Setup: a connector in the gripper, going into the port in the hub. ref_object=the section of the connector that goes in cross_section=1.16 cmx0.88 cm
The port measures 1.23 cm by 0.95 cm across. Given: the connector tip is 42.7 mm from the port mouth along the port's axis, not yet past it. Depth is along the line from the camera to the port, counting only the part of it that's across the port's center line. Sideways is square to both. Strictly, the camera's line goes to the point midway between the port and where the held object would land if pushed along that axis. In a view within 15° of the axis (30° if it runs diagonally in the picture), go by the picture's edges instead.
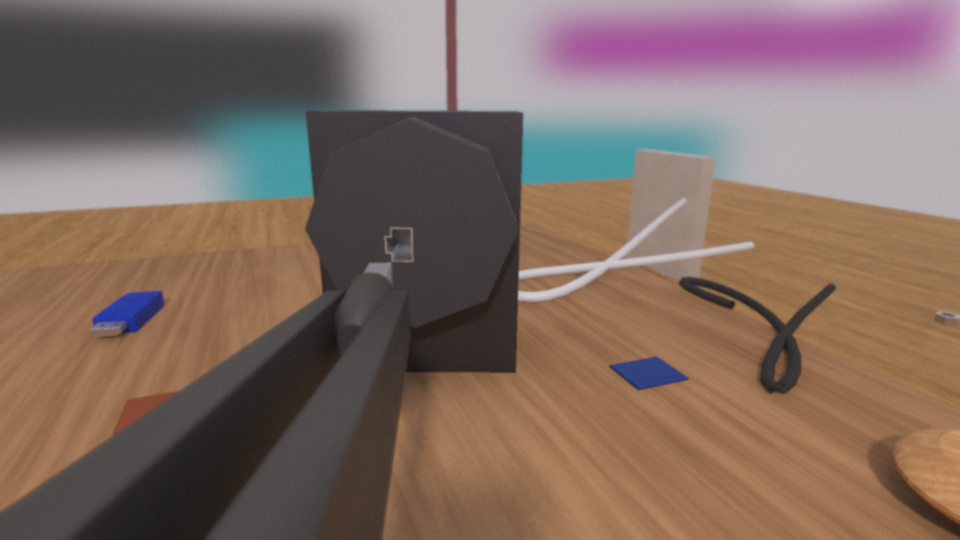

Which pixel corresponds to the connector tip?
(381,280)
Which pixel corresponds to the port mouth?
(401,244)
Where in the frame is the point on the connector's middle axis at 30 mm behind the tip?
(362,324)
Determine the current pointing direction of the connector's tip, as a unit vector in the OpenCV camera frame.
[-0.03, -0.34, 0.94]
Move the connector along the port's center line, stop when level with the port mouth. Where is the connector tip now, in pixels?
(402,244)
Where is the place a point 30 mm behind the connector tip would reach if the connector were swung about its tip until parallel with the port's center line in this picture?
(359,319)
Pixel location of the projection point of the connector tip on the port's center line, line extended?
(381,281)
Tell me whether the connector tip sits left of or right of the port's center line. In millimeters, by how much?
0 mm
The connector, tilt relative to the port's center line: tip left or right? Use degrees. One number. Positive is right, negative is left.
-3
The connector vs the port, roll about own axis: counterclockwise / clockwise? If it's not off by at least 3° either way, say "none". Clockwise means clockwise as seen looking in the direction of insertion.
none
